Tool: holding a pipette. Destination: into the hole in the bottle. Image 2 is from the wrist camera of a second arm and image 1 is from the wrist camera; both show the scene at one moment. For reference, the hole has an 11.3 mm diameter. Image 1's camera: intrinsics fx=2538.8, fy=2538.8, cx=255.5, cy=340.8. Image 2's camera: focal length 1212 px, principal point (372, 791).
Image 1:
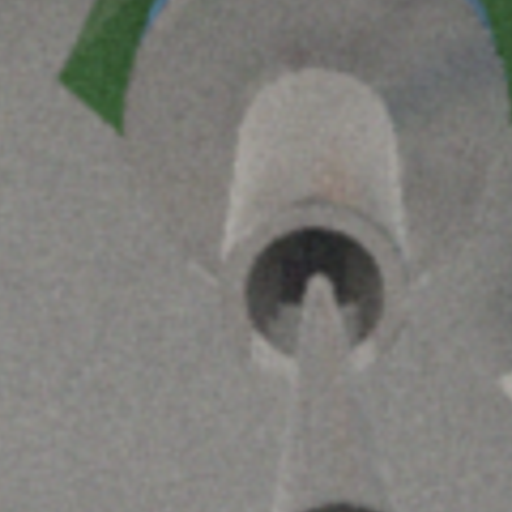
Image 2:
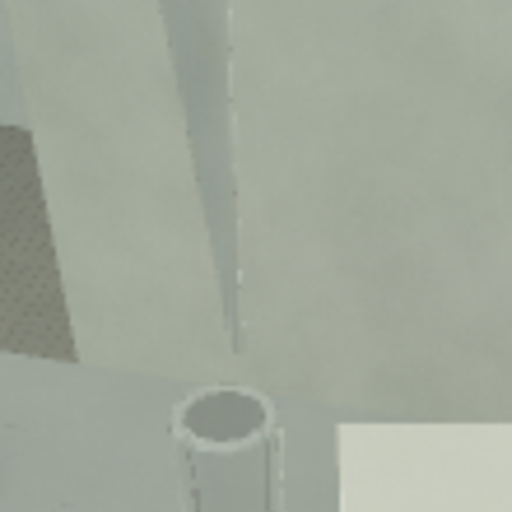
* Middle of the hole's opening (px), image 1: (314, 294)
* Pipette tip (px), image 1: (318, 286)
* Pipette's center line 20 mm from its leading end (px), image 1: (325, 379)
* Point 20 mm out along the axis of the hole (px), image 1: (313, 374)
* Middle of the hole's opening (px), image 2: (224, 415)
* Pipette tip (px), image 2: (237, 350)
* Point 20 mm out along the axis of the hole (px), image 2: (211, 283)
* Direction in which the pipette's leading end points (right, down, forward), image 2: [0.02, 0.60, 0.80]
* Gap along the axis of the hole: 13 mm
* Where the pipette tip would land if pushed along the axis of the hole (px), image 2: (244, 430)
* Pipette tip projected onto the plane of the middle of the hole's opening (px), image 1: (319, 241)
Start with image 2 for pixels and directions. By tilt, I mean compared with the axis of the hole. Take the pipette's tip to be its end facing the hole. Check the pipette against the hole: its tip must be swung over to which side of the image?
Left
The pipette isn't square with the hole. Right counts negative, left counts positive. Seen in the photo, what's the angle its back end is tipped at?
2.2°
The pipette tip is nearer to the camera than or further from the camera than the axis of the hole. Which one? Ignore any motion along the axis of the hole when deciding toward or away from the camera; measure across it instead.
Nearer
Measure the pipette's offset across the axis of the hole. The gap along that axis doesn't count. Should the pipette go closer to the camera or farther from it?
Farther
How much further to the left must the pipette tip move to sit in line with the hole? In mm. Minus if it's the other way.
3
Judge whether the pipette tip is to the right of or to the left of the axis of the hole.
Right
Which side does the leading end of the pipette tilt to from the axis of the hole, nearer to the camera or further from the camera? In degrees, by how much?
Nearer, 0.3 degrees
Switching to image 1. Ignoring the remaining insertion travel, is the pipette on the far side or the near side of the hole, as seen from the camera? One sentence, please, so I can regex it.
It is on the near side.
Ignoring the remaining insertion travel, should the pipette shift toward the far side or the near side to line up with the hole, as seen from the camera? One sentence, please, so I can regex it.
It should shift toward the far side.
